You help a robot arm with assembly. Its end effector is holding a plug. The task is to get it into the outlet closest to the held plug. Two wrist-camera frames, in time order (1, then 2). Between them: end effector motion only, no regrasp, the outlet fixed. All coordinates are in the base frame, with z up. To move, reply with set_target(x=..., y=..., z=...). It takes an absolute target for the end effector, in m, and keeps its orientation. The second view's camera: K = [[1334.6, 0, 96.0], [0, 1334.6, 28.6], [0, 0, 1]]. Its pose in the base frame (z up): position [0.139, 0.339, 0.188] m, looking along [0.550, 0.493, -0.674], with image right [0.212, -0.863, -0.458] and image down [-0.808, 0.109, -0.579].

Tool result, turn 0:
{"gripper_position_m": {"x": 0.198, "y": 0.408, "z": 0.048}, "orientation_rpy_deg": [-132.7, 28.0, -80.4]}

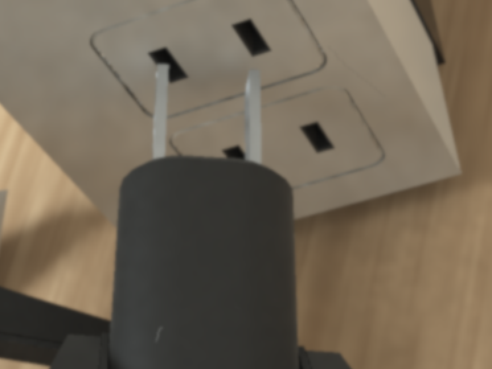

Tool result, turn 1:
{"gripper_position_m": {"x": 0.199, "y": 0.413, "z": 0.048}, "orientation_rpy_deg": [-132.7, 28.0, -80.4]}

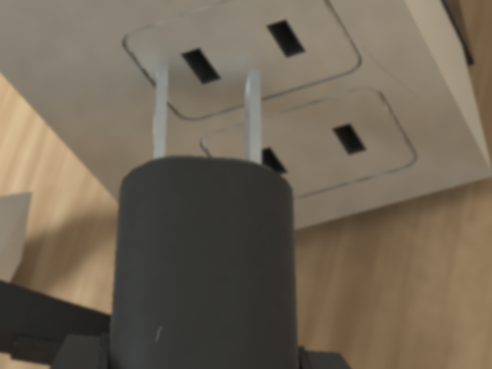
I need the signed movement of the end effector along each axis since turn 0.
{"x": 0.001, "y": 0.005, "z": 0.000}

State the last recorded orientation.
[-132.7, 28.0, -80.4]

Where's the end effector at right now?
{"x": 0.199, "y": 0.413, "z": 0.048}
